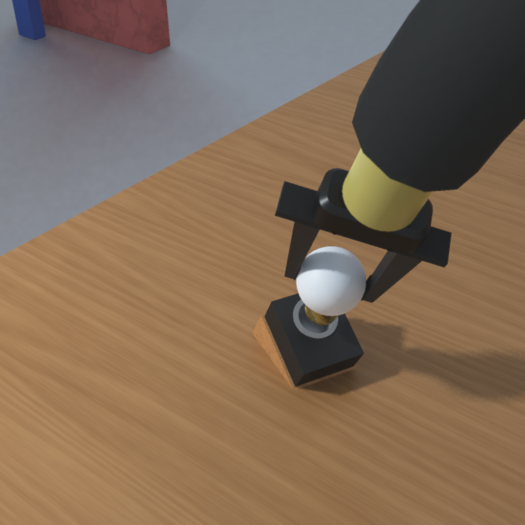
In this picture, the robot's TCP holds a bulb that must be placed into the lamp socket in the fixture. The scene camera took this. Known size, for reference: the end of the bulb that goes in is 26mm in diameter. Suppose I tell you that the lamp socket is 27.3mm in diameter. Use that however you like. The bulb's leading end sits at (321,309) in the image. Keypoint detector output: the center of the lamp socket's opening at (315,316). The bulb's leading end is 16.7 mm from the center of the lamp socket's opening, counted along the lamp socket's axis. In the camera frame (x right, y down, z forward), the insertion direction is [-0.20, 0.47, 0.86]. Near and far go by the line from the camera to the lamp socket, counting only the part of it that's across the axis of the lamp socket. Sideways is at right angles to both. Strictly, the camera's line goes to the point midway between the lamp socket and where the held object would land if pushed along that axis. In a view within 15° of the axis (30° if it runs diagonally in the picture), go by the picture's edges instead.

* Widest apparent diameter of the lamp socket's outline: 36 px
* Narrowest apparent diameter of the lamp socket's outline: 31 px
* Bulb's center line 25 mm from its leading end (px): (325,297)
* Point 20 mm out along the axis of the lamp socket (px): (322,305)
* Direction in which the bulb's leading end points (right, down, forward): [-0.05, 0.40, 0.91]
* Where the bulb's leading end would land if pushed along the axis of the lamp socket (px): (316,318)
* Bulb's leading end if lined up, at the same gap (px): (321,307)
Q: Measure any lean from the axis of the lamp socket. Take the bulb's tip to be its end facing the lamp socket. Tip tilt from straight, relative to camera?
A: 8° away from the camera.
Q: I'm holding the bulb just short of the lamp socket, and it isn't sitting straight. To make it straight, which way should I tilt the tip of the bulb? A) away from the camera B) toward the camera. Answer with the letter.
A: B
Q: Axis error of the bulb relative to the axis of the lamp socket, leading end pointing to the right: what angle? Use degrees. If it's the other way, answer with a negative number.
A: 5
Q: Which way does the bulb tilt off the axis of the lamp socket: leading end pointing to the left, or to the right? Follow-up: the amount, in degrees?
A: 5° right
